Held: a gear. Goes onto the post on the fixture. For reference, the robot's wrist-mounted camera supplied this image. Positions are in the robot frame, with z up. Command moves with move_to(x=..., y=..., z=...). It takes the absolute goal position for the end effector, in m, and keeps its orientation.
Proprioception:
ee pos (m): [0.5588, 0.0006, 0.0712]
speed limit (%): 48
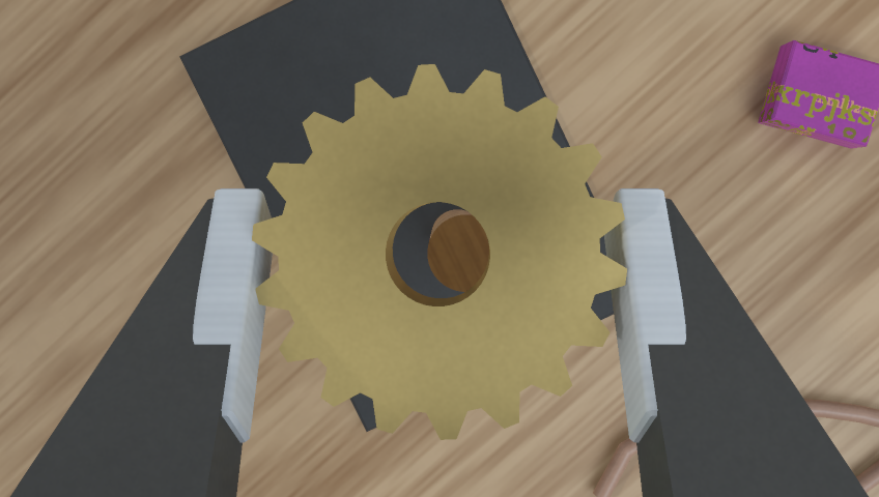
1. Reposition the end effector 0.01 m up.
move_to(x=0.5588, y=0.0006, z=0.0812)

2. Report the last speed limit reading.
48%
